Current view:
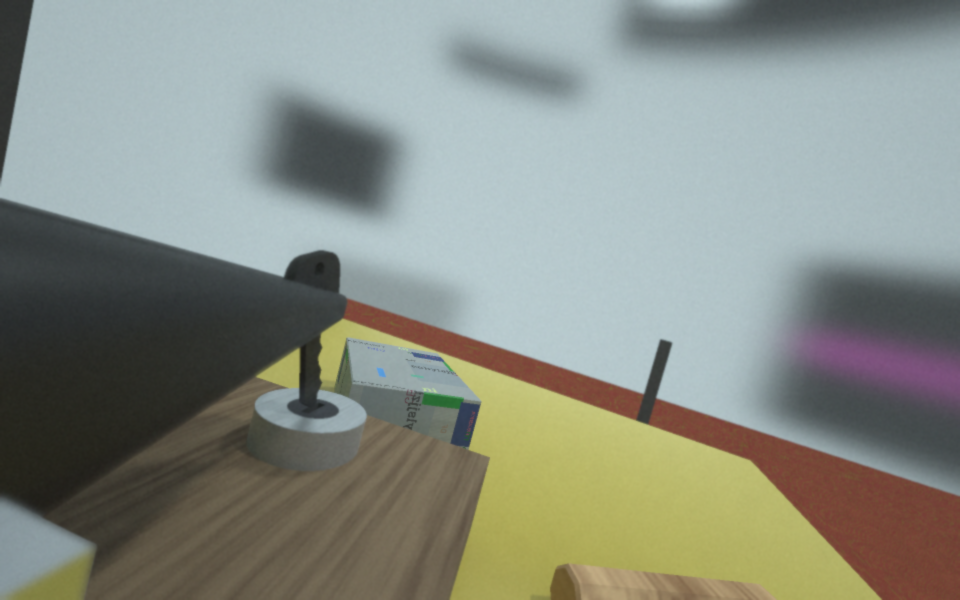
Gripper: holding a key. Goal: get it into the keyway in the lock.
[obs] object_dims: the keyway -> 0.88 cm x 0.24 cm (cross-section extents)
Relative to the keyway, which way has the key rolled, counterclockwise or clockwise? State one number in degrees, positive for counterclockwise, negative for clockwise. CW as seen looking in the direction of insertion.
0

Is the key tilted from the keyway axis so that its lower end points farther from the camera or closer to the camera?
Farther

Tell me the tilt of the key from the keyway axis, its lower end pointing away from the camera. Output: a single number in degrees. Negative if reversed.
13

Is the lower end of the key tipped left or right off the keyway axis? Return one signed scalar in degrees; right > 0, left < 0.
10

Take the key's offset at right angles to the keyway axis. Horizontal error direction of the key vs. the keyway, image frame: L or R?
L

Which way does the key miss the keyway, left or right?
left

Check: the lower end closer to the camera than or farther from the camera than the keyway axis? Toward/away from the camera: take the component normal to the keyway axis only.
Closer

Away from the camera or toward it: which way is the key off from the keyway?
toward

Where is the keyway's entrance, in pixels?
(313,408)

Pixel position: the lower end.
(311,404)

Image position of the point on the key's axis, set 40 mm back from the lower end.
(314,266)

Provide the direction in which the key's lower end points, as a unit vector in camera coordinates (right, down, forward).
[-0.15, 0.94, 0.32]

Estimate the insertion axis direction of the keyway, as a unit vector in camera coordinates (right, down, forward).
[-0.25, 0.97, 0.06]

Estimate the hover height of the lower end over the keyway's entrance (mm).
2 mm

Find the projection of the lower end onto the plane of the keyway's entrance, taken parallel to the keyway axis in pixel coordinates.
(309,410)

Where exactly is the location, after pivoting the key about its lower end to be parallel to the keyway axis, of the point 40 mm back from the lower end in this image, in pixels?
(344,265)
